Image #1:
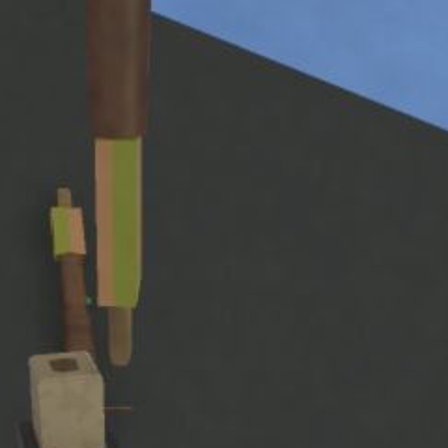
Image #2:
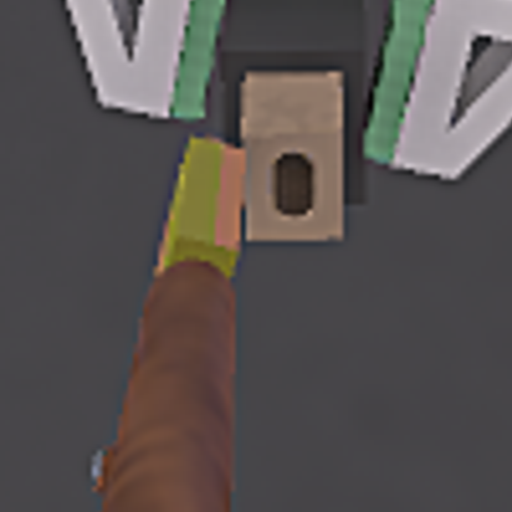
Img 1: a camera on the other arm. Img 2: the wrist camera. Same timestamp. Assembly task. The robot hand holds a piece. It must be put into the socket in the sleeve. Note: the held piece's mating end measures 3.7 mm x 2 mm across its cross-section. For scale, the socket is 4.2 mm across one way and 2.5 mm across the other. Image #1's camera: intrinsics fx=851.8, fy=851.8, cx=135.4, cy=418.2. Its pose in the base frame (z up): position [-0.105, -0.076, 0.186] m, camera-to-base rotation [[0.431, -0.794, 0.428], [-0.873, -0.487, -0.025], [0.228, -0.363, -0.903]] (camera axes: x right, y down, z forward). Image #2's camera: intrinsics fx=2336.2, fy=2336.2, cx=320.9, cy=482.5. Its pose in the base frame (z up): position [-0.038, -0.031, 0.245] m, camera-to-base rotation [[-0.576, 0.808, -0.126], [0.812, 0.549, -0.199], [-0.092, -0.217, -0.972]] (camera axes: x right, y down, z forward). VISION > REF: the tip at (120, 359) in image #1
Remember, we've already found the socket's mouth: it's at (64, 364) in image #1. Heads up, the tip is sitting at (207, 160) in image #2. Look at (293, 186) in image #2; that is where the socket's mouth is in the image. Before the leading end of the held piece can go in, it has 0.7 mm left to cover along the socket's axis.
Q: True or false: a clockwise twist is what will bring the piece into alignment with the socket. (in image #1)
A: False

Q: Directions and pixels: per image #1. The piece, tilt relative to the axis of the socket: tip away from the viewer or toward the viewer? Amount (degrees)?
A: away, 5°

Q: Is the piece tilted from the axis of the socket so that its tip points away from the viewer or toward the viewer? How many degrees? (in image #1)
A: away, 5°

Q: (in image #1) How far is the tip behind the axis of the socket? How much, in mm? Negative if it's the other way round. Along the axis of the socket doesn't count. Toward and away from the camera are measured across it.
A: -1

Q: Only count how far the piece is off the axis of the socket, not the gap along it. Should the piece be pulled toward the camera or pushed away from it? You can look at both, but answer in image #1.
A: pushed
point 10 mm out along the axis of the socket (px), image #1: (59, 258)
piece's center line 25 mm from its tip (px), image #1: (118, 69)
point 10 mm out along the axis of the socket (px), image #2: (290, 269)
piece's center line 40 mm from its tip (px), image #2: (167, 503)
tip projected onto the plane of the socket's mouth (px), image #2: (207, 155)
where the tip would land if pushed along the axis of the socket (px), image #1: (121, 366)

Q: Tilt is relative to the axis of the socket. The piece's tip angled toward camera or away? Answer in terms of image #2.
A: away

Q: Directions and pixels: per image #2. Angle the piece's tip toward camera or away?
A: toward
